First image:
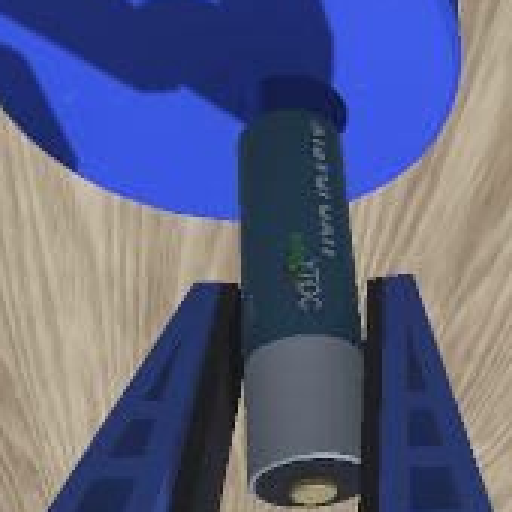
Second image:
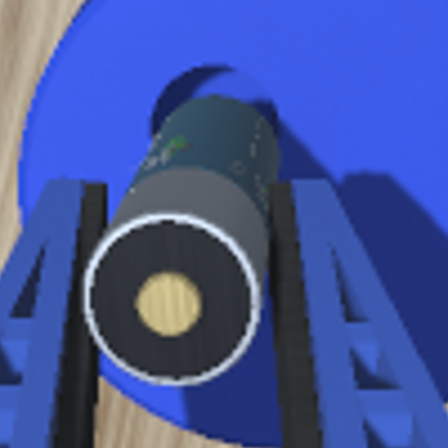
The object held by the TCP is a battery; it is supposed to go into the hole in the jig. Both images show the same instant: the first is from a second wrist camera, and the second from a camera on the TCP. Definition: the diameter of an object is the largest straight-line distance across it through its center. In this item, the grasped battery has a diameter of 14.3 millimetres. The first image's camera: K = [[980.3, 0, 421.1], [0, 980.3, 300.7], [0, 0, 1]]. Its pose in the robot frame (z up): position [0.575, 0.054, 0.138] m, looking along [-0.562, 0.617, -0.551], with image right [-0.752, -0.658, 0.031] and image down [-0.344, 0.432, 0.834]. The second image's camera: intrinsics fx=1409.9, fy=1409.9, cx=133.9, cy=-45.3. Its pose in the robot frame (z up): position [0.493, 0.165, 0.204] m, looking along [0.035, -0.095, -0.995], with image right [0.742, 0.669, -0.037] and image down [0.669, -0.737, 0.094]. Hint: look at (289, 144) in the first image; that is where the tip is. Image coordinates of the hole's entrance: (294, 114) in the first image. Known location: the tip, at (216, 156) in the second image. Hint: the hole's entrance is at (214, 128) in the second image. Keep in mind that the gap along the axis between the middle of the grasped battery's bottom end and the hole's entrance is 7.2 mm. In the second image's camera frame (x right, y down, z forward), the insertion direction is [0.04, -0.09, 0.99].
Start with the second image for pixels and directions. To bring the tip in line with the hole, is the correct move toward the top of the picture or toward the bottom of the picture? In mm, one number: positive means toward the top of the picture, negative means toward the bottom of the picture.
2
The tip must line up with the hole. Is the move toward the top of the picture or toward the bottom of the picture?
up
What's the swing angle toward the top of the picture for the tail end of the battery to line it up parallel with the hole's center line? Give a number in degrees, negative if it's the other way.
0
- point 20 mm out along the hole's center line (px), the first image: (287, 225)
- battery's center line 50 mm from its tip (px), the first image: (313, 484)
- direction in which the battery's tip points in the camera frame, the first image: [-0.12, -0.83, 0.54]
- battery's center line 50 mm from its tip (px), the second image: (170, 300)
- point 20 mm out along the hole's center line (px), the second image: (218, 170)
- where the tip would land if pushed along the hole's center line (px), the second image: (215, 141)
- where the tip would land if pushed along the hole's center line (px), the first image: (292, 106)
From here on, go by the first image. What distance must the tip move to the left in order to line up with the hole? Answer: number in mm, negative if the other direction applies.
0
